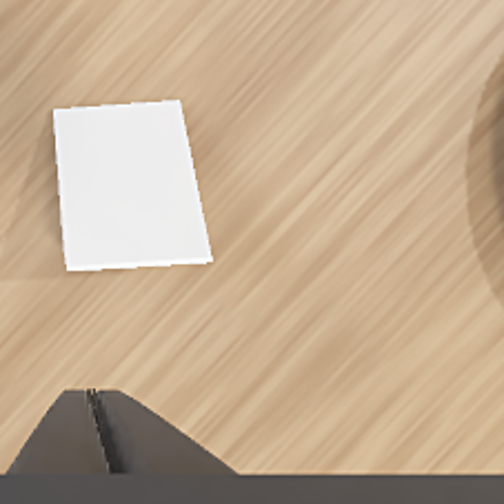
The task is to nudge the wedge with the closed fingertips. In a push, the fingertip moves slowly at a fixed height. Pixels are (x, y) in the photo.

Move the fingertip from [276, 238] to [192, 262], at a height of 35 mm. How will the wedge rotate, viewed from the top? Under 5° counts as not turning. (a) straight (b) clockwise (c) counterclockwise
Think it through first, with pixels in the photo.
In the photo, it goes mostly left.
The center of mass is at [126, 199]. Projected to the push's height, it's at [132, 206].
The push's line passes below the center of mass.
Pushing left, below the center of mass, turns it clockwise.
Answer: b
